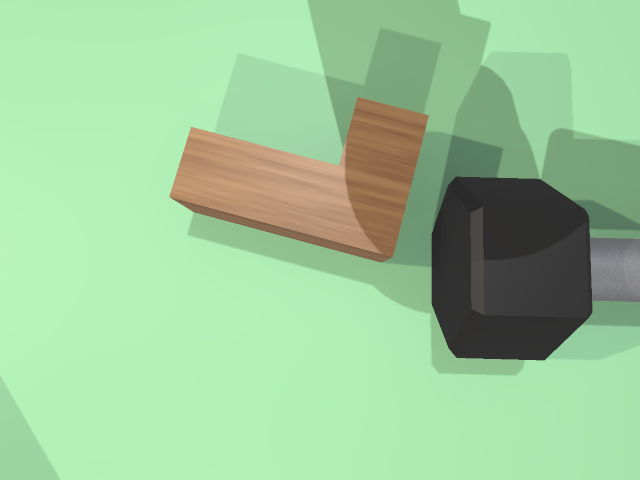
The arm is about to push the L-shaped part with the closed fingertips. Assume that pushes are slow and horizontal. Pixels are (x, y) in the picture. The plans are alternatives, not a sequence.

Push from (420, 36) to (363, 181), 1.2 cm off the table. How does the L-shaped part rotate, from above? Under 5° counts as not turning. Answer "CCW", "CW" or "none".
CW

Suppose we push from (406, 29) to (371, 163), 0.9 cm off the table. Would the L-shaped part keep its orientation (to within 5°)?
No.

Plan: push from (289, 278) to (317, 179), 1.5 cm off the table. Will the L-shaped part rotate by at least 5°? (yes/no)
no

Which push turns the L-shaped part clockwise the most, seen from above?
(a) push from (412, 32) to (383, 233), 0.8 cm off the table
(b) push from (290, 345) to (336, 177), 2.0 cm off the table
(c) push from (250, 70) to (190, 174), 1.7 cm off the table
(a)
